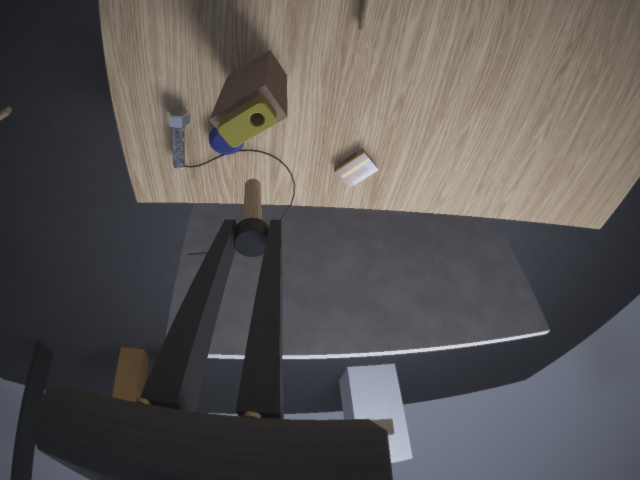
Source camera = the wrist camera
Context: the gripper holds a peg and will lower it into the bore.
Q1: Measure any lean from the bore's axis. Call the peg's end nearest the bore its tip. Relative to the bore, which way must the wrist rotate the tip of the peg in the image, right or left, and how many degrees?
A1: Right, 2 degrees

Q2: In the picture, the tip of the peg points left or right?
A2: left

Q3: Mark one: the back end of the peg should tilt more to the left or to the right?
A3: left

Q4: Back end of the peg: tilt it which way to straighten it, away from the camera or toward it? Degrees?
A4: Away from the camera, 7°

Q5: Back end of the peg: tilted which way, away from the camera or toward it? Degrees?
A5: Toward the camera, 7°

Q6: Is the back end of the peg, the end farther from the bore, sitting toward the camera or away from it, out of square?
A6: Toward the camera

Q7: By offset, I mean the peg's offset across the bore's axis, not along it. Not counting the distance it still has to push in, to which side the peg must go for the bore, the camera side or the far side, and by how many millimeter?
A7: To the camera side, 18 mm.

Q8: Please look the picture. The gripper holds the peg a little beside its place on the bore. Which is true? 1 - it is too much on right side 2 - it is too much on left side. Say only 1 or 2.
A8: 1

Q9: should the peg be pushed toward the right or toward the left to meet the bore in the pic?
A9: toward the left

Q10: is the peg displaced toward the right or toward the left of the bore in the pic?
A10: toward the right
